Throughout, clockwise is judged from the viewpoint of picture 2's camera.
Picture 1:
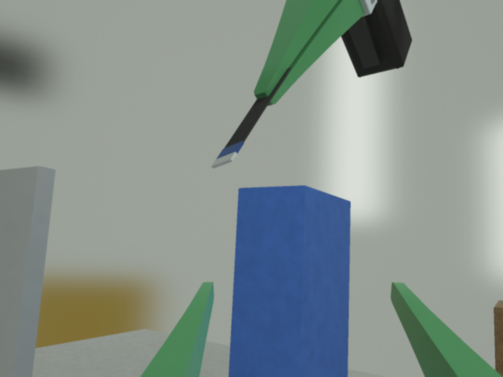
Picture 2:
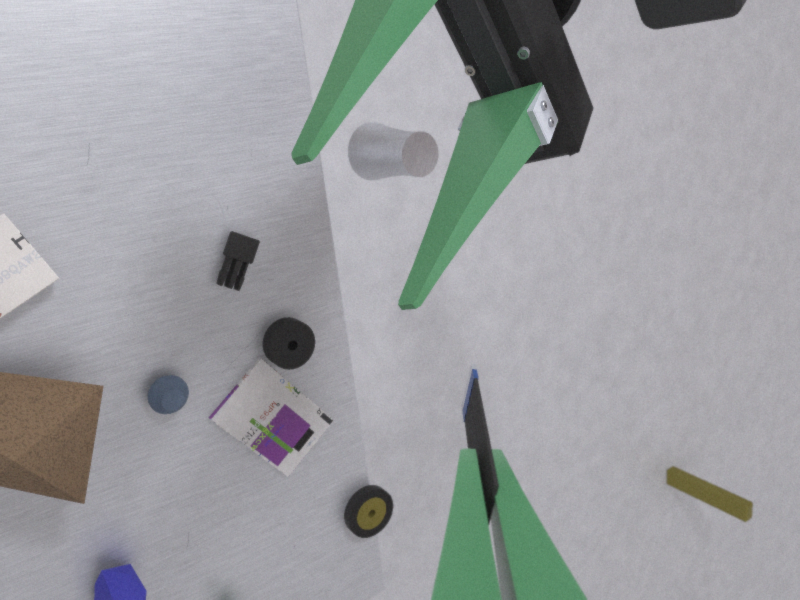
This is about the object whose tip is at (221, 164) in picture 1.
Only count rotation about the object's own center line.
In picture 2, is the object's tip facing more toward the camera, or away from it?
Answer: away
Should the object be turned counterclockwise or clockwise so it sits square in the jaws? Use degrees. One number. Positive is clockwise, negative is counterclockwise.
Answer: -12
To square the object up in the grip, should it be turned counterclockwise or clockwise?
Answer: counterclockwise
